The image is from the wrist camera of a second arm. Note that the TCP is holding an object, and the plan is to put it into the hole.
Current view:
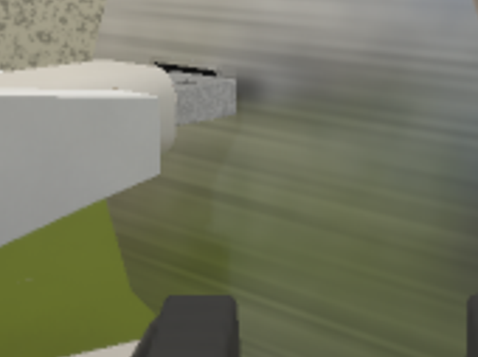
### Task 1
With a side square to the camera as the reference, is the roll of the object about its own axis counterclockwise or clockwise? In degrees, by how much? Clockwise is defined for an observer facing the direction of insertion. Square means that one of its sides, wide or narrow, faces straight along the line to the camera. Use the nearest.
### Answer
Clockwise, 12°

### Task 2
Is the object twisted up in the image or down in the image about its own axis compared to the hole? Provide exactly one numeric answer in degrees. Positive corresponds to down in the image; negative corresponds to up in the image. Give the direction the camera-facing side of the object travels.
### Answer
-1

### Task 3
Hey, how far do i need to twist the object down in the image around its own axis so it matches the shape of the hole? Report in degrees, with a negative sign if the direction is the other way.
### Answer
1

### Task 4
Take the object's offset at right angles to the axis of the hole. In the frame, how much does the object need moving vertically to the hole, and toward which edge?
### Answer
2 mm, toward the top edge

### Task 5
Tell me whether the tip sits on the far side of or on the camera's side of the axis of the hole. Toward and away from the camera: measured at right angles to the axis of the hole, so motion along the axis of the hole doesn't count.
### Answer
Camera's side

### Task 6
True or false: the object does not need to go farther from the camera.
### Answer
False
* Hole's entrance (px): (184,83)
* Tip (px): (205,92)
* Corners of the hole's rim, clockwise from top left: (153,61), (216,70), (216,107), (153,95)
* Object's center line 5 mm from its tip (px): (177,97)
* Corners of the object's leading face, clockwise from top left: (175,71), (237,79), (238,114), (176,104)
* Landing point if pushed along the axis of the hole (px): (215,90)
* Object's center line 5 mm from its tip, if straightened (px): (178,97)
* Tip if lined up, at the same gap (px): (173,85)
